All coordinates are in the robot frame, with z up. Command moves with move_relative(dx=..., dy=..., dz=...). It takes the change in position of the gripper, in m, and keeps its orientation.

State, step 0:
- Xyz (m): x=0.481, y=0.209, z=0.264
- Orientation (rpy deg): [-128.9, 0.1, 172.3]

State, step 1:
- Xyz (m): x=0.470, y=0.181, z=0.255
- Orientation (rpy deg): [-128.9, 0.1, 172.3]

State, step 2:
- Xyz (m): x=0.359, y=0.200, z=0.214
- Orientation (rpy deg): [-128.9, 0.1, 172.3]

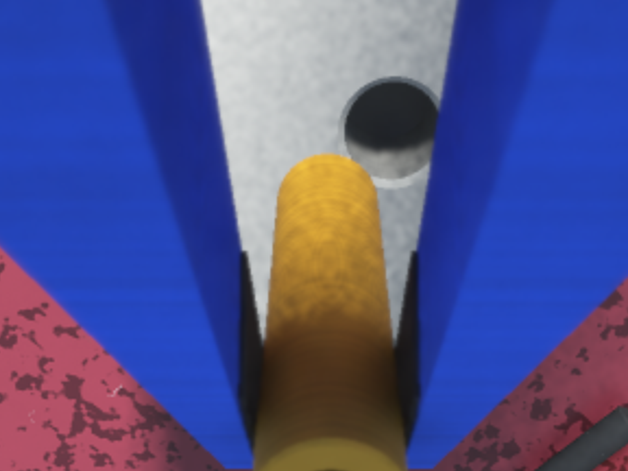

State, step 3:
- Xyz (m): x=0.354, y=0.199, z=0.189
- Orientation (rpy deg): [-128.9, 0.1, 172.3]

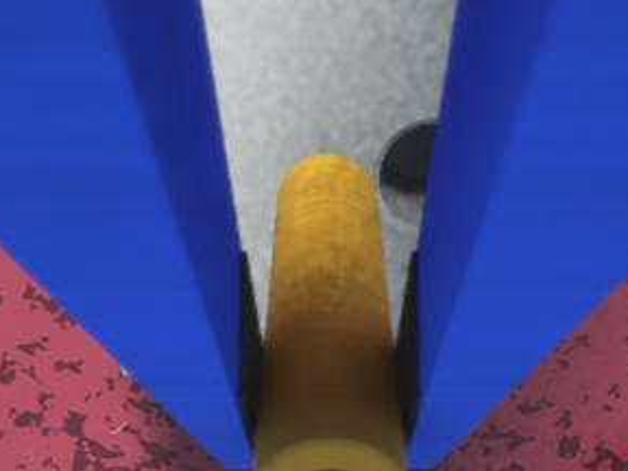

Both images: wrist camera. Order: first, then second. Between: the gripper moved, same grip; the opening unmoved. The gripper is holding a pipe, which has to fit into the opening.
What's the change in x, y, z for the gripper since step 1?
x=-0.116, y=0.018, z=-0.066
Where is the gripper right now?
x=0.354, y=0.199, z=0.189
